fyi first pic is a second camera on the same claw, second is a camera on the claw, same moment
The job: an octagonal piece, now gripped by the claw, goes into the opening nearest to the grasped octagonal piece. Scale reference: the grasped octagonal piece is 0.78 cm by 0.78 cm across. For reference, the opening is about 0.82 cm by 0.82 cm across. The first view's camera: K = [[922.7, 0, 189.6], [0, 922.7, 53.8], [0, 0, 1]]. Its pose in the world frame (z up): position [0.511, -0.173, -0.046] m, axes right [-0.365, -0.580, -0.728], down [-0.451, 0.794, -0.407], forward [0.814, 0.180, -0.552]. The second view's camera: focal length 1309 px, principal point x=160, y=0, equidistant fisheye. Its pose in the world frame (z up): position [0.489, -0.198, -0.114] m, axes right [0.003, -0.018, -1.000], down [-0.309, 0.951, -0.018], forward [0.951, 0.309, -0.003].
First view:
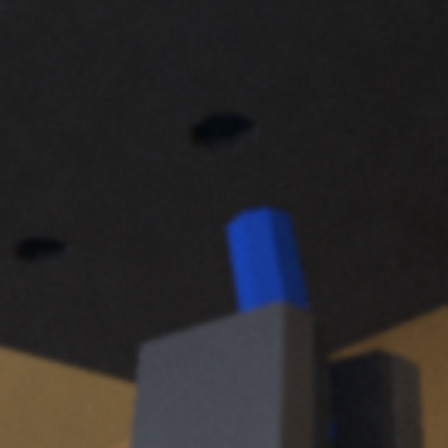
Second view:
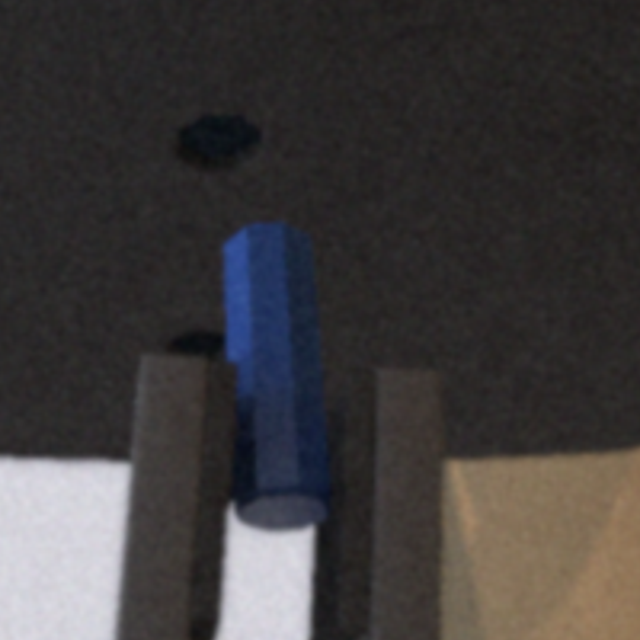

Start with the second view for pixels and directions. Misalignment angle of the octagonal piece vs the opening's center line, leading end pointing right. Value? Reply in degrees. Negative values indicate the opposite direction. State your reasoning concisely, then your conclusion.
Leading end at x=269, y=245
20 mm back along its center line: x=279, y=437
If it were straight, that would be at x=277, y=444
The difference has a component of 1.3 px right
At about 12.22 px/mm, that's 1.3 / 12.22 = 0.1 mm
Its back end leans asin(0.1 / 20) = 0° that way
=> 0

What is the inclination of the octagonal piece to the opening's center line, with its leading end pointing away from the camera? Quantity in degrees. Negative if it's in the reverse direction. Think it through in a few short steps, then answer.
Leading end at x=269, y=245
20 mm back along its center line: x=279, y=437
If it were straight, that would be at x=277, y=444
The difference has a component of 6.6 px toward the camera
At about 5.16 px/mm, that's 6.6 / 5.16 = 1.3 mm
Its back end leans asin(1.3 / 20) = 4° that way, so its leading end points away from the camera
=> 4
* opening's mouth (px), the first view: x=224, y=134
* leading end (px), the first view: x=259, y=223
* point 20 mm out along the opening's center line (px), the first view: x=238, y=273
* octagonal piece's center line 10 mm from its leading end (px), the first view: x=272, y=295
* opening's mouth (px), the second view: x=220, y=145
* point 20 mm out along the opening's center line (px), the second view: x=224, y=322
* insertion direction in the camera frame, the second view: [0.01, -0.71, 0.70]
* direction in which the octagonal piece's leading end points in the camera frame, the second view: [0.01, -0.66, 0.75]
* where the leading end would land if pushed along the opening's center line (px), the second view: x=263, y=141
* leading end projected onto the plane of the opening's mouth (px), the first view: x=249, y=143

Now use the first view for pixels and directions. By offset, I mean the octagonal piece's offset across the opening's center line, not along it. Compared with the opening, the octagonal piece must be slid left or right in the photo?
Left

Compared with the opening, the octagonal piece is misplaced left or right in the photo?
Right
